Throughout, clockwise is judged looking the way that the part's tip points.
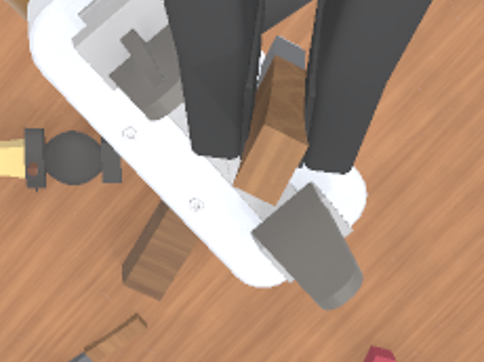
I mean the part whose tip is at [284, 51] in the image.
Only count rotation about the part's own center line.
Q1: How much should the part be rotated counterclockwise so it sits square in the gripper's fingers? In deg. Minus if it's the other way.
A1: 20
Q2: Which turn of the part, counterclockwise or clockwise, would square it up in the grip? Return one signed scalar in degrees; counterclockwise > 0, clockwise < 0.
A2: 20
